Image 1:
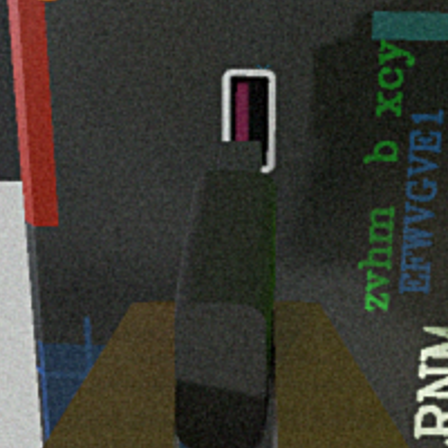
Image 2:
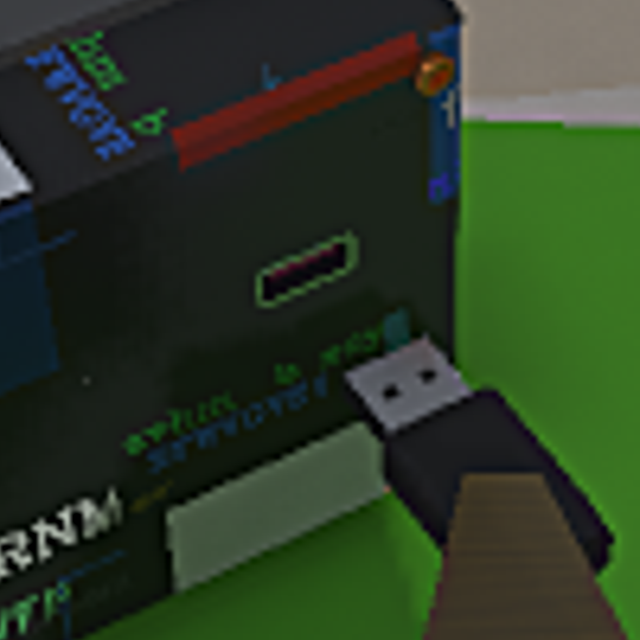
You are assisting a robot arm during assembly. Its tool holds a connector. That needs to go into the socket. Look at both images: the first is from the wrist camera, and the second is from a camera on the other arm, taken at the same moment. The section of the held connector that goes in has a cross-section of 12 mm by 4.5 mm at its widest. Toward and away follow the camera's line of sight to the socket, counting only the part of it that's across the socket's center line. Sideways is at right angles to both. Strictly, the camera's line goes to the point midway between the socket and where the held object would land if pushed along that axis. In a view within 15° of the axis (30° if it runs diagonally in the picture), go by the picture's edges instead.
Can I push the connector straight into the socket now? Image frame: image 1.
Yes. It's lined up and straight, so guide it straight in.

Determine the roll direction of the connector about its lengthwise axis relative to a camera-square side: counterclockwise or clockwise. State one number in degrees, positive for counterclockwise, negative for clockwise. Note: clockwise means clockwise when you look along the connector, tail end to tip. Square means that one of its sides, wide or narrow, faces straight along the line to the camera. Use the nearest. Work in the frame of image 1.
5
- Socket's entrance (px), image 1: (248, 121)
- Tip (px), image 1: (241, 188)
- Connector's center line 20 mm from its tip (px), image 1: (231, 278)
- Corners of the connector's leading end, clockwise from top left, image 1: (221, 139), (261, 140), (260, 235), (221, 234)
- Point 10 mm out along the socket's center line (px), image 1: (245, 155)
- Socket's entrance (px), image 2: (306, 270)
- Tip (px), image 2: (384, 366)
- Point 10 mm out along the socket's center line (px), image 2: (347, 320)
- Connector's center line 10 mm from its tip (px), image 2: (428, 419)
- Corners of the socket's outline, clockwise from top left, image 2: (261, 275), (348, 237), (349, 265), (263, 303)
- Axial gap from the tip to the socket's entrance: 18.9 mm
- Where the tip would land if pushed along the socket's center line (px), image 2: (306, 270)
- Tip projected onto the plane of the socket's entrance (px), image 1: (248, 121)
